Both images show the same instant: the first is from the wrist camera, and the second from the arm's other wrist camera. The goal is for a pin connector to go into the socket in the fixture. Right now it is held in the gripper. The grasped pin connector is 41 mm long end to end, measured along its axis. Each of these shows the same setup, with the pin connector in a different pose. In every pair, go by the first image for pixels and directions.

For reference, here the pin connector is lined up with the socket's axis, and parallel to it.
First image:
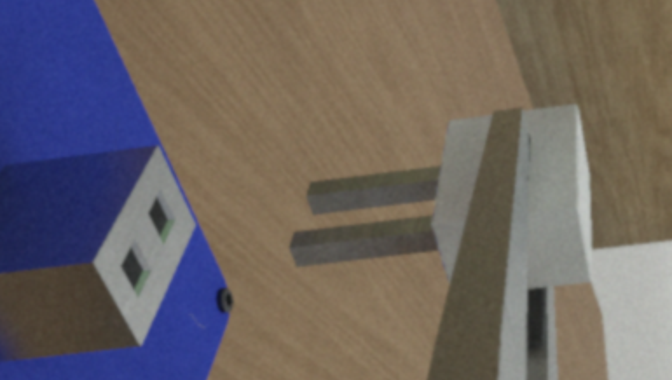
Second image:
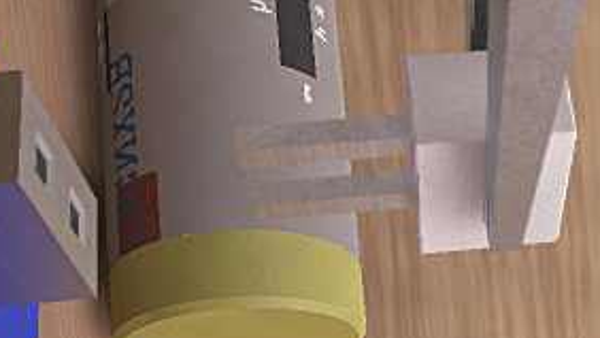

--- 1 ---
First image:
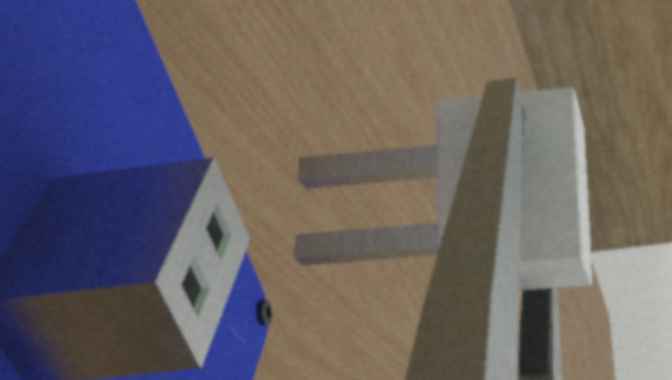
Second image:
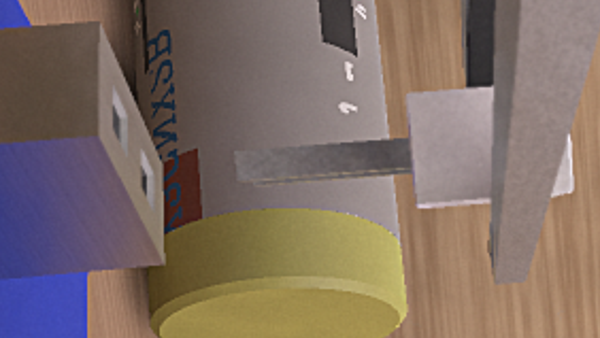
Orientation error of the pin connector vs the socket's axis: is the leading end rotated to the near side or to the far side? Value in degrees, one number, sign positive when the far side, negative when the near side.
0

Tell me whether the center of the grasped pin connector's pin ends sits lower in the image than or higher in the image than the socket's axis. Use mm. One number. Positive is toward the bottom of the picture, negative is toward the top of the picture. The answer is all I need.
-5
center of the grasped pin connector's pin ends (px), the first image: (300, 211)
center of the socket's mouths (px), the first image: (207, 258)
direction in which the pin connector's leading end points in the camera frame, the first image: [-0.99, 0.08, 0.10]

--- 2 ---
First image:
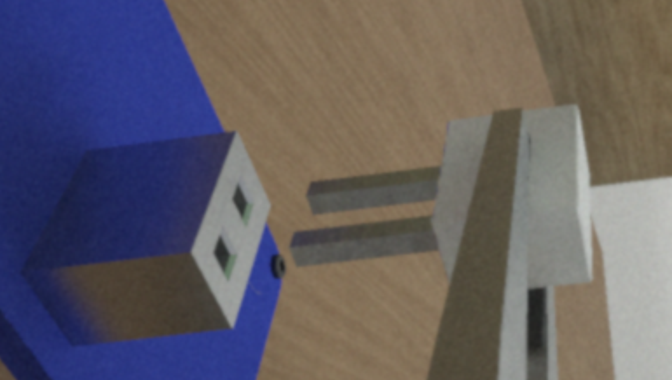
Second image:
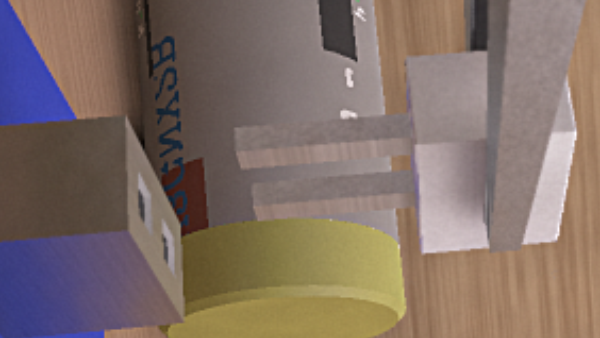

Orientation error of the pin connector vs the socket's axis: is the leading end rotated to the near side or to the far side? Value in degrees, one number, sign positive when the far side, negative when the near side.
0

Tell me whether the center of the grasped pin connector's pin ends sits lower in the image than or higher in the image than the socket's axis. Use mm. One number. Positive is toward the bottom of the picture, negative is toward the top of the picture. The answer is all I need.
+1
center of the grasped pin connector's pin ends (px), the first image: (303, 223)
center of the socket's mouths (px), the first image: (234, 226)
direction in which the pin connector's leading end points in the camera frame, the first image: [-0.99, 0.12, 0.09]

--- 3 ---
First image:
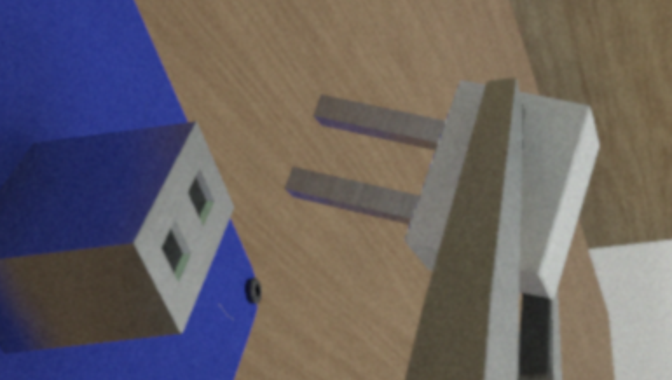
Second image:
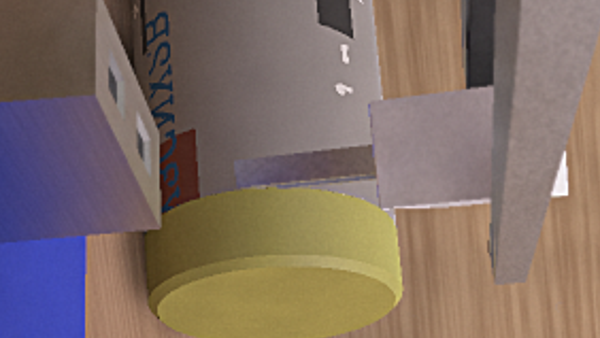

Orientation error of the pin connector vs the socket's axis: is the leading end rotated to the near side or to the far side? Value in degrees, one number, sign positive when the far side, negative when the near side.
+9

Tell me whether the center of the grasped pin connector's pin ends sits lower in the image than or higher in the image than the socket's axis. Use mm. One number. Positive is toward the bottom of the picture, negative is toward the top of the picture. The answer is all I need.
-9
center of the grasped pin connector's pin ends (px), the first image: (307, 145)
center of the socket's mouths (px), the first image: (189, 223)
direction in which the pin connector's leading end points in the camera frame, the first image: [-0.95, -0.22, 0.21]

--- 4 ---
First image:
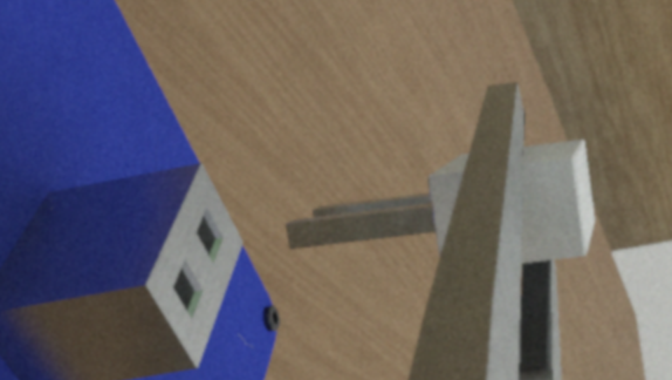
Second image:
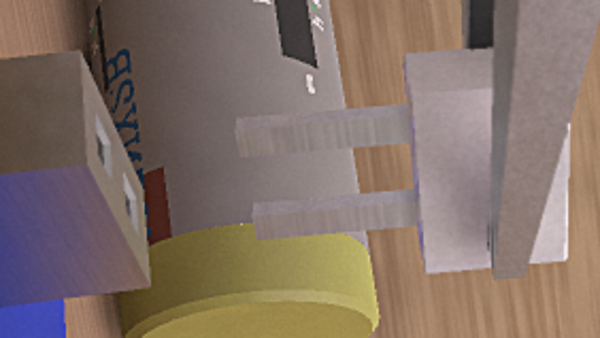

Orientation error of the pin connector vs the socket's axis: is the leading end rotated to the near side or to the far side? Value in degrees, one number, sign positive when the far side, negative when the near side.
-1

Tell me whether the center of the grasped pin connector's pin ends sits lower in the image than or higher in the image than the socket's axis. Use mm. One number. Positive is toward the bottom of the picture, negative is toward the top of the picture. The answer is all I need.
-2
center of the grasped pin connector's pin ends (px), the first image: (305, 226)
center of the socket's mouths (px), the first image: (199, 261)
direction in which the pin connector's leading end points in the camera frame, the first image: [-0.99, 0.12, 0.09]
